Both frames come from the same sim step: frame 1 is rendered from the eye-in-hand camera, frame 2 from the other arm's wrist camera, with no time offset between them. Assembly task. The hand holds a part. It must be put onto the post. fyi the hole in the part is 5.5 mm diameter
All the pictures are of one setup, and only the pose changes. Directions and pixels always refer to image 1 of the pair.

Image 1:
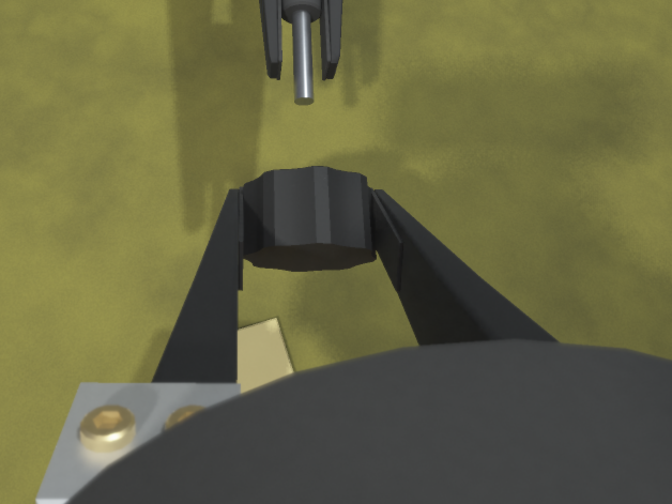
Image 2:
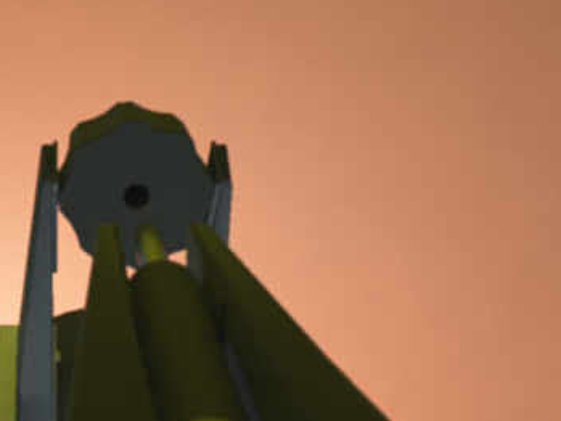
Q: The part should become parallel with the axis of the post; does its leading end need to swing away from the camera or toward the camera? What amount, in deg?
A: 0°
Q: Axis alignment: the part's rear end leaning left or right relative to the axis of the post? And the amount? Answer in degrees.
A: 0°
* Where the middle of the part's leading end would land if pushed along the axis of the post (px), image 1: (304, 101)
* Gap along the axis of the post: 23.5 mm

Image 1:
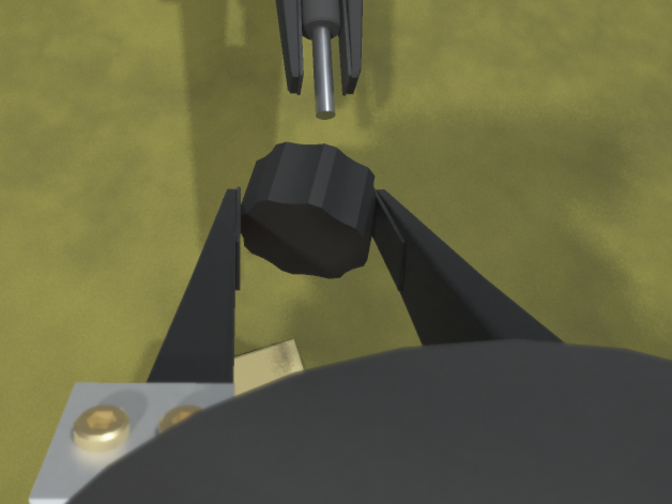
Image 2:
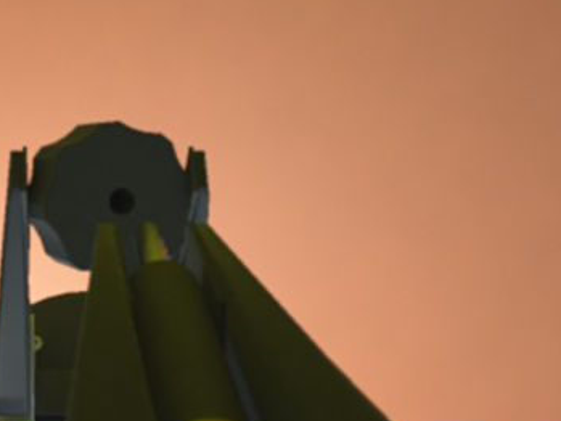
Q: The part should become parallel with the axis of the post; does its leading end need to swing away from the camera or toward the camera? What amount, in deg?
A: Toward, 17°
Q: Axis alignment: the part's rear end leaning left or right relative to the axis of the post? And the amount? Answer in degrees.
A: Left, 14°
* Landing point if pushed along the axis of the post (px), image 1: (312, 116)
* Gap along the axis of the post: 18.7 mm

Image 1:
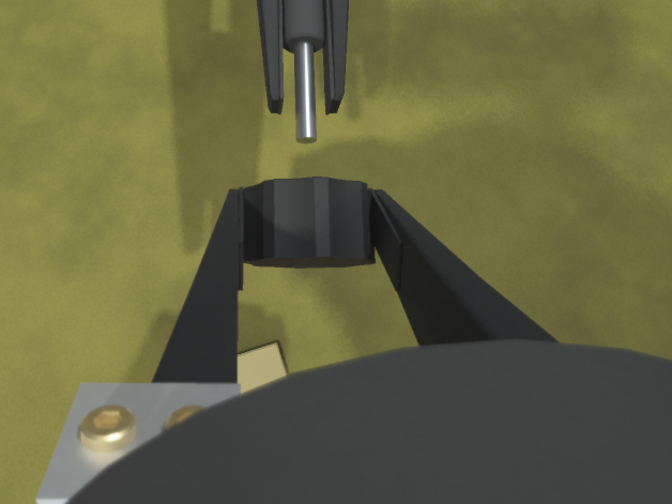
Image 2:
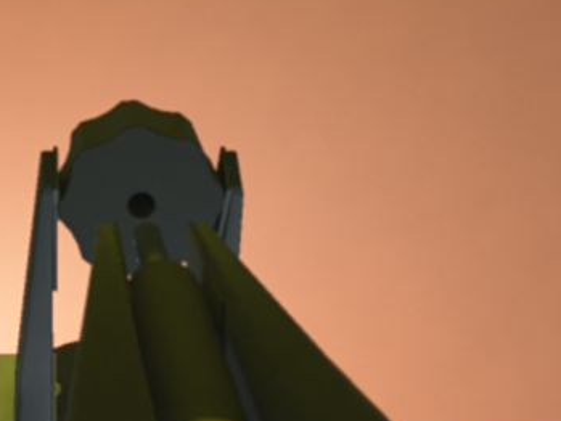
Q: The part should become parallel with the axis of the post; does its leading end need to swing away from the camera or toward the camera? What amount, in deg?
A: Away, 4°
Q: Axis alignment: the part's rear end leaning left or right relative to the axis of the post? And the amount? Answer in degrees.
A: 0°
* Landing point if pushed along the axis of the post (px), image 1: (305, 142)
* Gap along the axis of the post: 12.3 mm

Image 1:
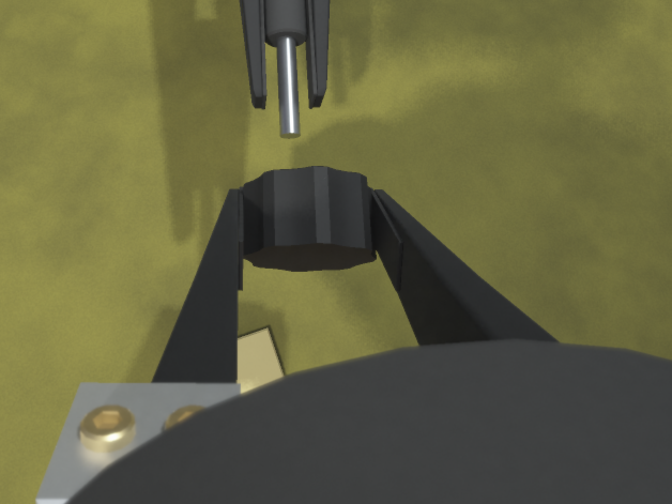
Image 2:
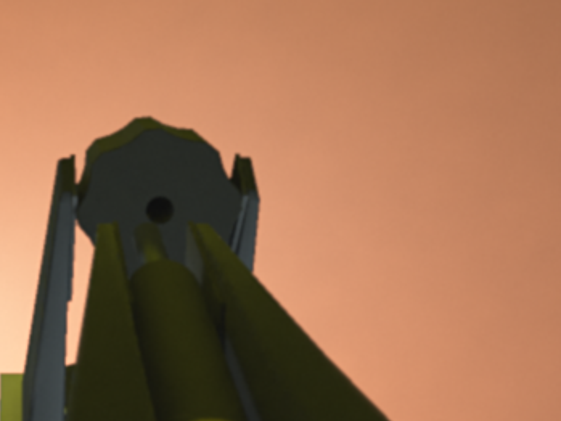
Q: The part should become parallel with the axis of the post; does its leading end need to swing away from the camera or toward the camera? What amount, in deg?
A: Toward, 6°
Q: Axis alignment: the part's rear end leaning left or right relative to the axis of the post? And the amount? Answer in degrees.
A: Left, 1°
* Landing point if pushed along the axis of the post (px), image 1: (304, 136)
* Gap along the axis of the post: 13.2 mm

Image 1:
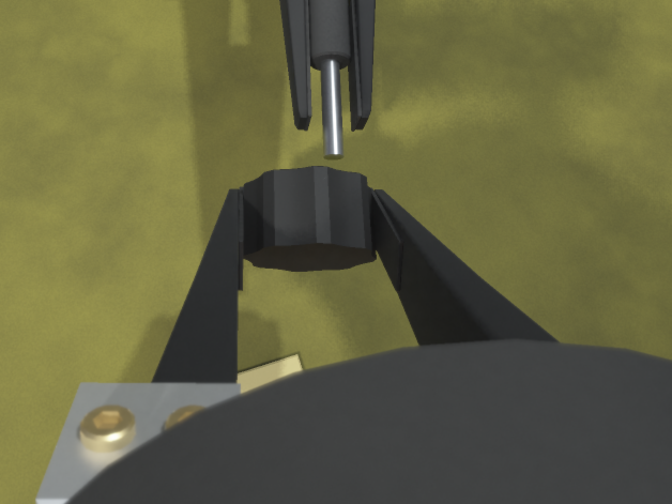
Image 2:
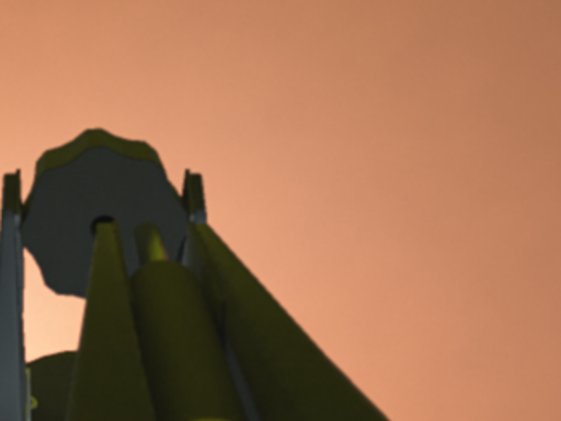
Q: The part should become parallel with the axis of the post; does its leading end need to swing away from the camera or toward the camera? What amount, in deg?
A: Toward, 3°
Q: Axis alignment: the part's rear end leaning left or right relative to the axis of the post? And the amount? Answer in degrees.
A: 0°
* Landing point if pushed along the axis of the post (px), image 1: (306, 154)
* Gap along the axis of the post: 8.4 mm

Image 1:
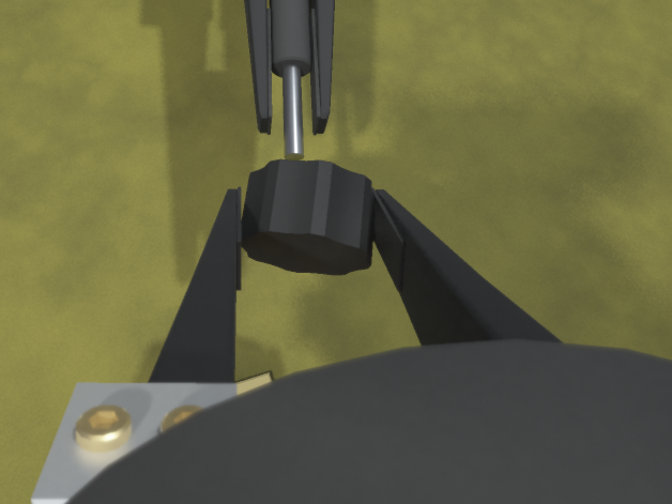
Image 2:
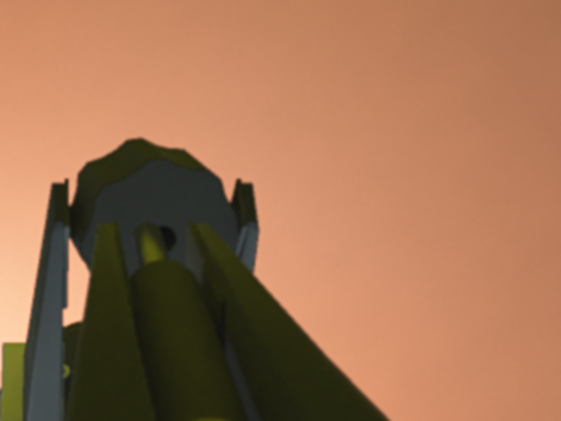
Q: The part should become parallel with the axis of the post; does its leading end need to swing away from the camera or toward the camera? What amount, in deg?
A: Toward, 2°
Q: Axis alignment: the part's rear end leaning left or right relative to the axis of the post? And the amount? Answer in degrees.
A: Left, 9°
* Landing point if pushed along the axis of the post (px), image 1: (310, 150)
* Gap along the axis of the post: 9.6 mm
